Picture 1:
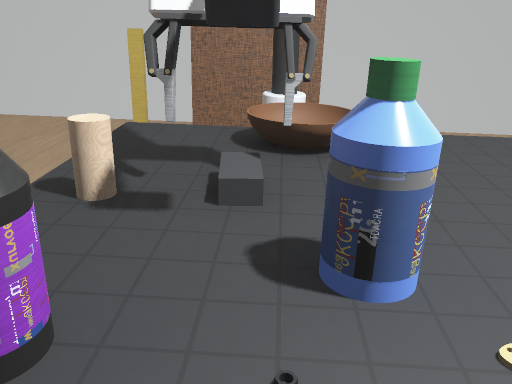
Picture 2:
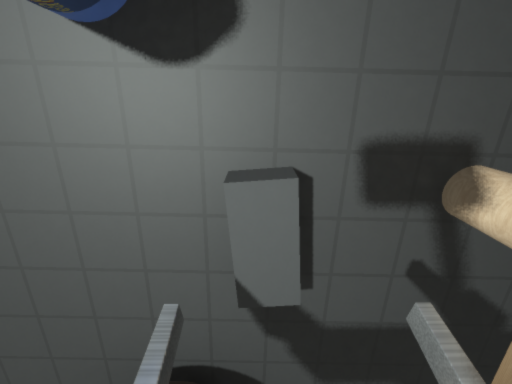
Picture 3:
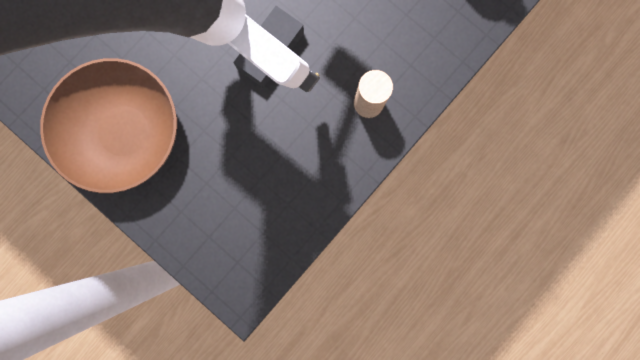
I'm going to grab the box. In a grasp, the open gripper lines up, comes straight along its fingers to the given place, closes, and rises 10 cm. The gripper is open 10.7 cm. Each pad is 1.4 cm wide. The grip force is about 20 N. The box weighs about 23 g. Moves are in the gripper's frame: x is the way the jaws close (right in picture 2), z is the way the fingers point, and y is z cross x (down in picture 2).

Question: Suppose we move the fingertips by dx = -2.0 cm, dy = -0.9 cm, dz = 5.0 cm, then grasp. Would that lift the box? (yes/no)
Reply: yes

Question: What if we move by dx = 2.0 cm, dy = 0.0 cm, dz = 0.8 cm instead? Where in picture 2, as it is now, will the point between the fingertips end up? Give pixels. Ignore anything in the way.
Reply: [333, 296]

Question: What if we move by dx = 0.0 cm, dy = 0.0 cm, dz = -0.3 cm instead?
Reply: [296, 317]
